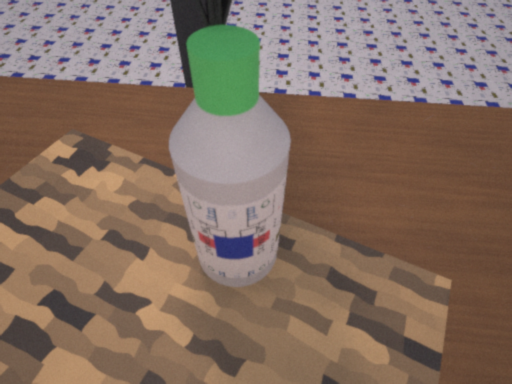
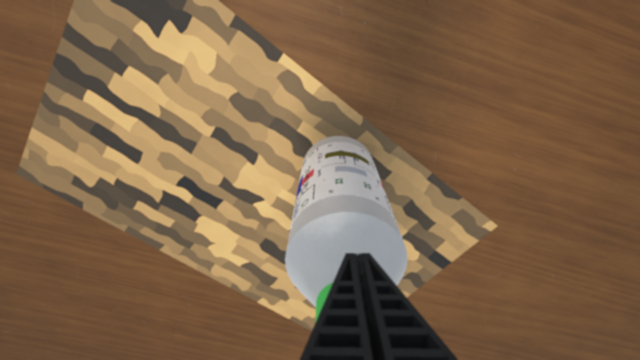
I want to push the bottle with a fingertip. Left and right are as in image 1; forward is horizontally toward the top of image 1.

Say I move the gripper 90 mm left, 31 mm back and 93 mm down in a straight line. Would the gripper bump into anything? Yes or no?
No
